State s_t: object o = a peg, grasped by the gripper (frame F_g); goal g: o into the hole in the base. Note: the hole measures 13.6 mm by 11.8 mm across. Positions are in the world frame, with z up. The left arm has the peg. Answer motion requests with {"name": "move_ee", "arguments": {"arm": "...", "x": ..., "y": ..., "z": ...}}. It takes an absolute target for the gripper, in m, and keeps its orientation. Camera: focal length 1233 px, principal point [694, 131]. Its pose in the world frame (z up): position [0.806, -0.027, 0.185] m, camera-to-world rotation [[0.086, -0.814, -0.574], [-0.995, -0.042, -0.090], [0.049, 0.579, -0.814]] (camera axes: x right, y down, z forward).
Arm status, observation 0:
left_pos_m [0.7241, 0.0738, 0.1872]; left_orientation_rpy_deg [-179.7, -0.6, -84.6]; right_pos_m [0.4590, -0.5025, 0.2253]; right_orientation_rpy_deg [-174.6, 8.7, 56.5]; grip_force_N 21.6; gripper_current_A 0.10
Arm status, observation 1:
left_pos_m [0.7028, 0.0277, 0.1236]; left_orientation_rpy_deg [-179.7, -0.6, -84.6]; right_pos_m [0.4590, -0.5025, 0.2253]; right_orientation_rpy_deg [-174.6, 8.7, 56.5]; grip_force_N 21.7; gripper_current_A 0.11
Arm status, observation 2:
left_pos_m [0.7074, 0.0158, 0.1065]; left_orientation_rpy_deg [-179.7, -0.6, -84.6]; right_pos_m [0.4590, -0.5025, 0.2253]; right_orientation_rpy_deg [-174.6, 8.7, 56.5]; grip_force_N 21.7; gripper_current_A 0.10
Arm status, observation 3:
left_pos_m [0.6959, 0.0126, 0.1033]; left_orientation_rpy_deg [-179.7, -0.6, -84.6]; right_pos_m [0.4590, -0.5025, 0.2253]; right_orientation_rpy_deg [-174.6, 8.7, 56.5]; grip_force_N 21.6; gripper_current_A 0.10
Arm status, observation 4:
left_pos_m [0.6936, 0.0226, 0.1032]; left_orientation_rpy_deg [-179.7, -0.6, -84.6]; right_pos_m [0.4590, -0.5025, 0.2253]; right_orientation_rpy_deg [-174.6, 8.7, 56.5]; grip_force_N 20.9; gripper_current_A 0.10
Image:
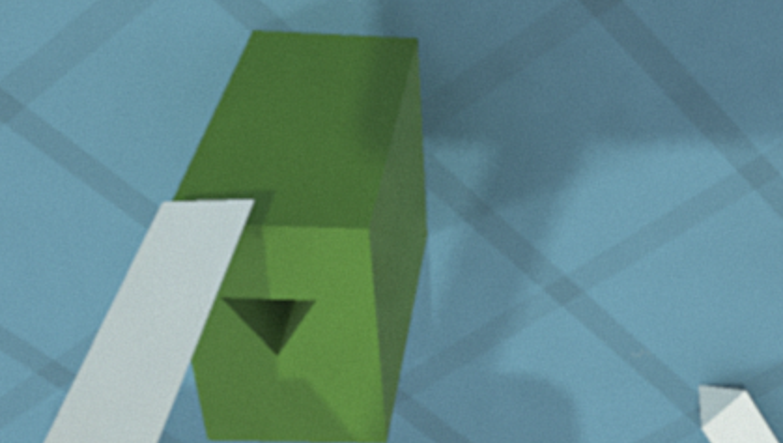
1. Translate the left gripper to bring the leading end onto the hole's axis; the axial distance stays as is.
{"name": "move_ee", "arguments": {"arm": "left", "x": 0.6733, "y": 0.0178, "z": 0.1032}}

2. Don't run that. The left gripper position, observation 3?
[0.6959, 0.0126, 0.1033]
